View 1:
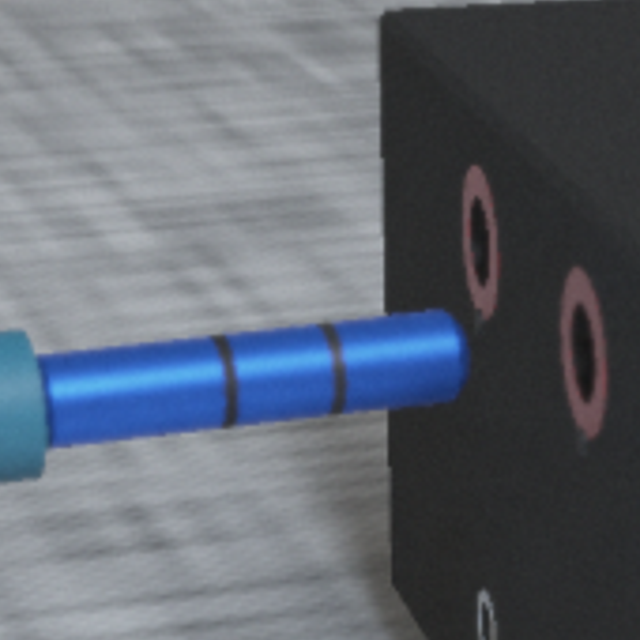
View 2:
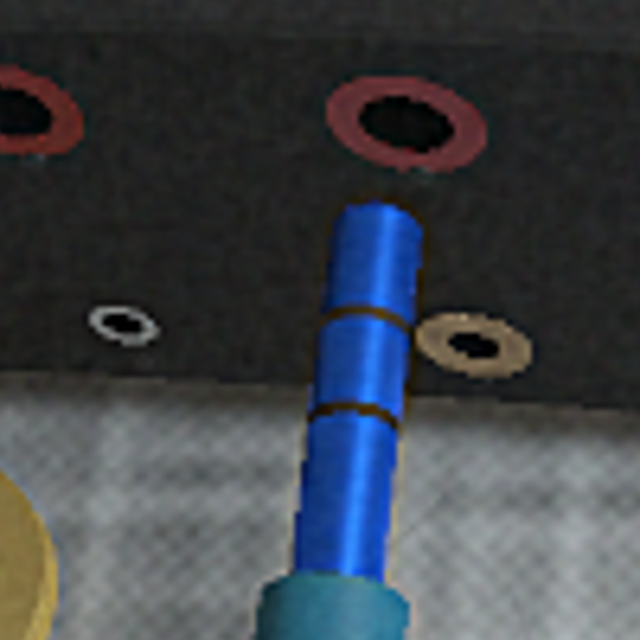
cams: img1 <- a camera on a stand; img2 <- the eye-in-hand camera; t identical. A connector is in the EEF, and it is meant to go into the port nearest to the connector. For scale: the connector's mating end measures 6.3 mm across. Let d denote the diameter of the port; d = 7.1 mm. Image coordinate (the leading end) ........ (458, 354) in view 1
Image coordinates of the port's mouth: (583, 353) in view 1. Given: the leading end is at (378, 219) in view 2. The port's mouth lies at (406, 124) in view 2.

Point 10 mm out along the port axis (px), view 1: (443, 364)
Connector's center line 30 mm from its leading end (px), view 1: (29, 403)
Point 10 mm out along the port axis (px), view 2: (376, 237)
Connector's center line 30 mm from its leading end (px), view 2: (333, 604)
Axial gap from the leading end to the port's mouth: 9 mm
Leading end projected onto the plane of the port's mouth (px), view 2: (404, 119)
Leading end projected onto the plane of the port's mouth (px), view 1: (583, 344)
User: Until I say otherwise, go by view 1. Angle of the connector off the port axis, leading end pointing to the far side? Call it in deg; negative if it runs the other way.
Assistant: 6
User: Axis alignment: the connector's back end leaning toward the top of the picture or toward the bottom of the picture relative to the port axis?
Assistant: Down
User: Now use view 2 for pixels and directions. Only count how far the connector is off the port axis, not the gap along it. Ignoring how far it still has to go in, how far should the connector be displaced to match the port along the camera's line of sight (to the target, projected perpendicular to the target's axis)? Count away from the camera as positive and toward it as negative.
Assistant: +1 mm
